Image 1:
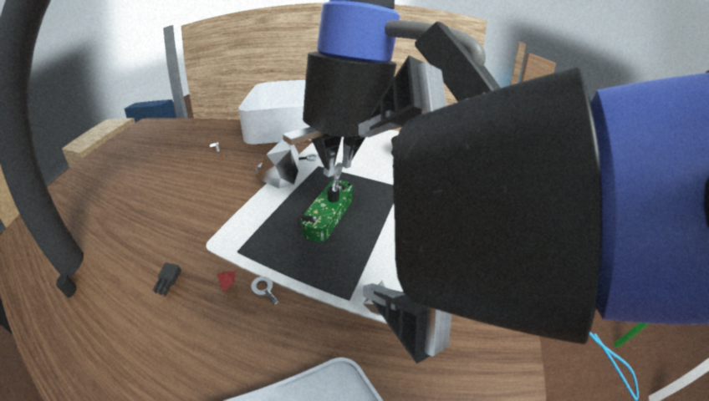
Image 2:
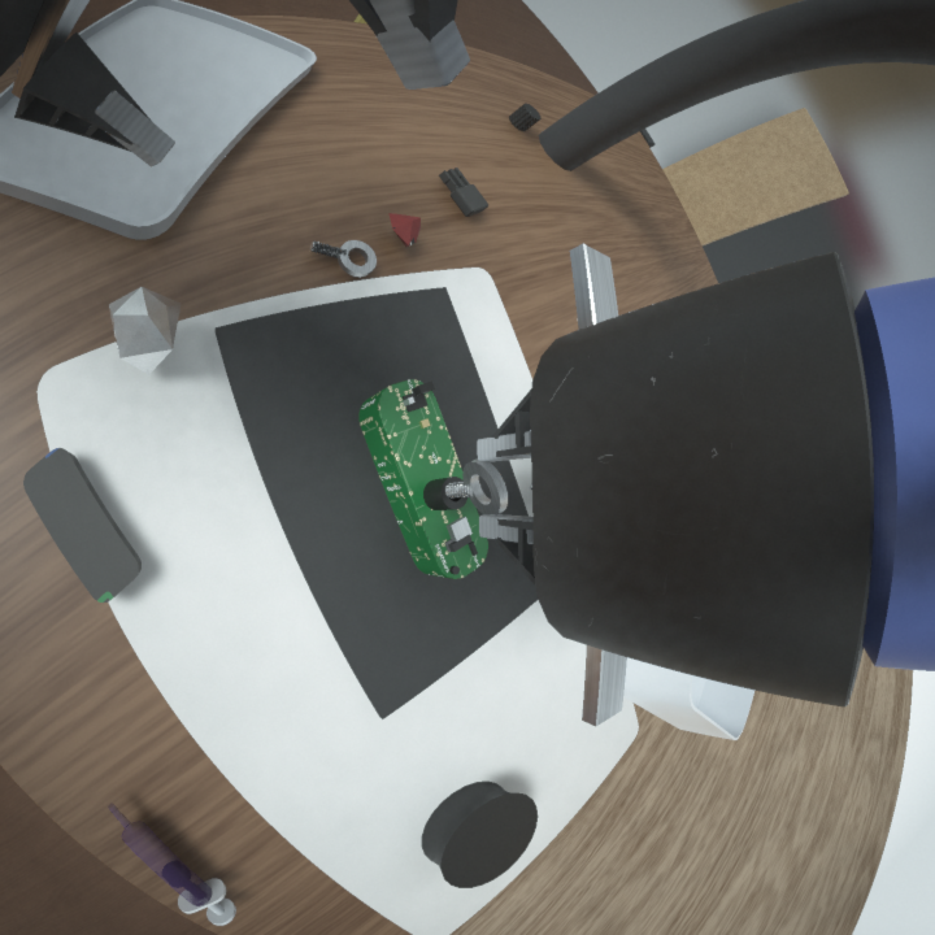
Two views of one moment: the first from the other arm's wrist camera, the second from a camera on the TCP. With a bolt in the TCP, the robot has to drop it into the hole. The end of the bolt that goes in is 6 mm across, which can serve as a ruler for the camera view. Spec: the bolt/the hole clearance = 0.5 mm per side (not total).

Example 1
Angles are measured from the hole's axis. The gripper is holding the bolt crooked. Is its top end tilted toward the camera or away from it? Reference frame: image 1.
toward
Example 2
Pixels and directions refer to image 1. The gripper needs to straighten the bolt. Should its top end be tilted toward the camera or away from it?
away
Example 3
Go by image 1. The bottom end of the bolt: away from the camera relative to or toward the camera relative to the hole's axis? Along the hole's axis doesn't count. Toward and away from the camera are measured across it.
toward
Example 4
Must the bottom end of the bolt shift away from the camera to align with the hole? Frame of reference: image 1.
yes
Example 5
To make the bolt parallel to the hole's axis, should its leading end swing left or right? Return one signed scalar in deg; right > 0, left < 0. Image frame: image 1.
+7
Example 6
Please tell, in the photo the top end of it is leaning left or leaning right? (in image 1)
right
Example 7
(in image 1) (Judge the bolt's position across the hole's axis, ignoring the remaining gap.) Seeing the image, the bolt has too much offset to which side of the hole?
The right
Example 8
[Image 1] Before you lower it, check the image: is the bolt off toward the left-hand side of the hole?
No
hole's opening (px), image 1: [333, 189]
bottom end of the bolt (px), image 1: [334, 189]
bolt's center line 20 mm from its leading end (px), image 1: [336, 175]
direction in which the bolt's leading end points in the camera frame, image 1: [-0.17, 0.73, 0.66]
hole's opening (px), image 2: [455, 492]
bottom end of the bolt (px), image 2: [451, 490]
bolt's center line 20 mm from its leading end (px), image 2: [477, 488]
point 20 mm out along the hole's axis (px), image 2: [487, 489]
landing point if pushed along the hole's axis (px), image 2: [449, 490]
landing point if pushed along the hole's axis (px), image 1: [334, 190]
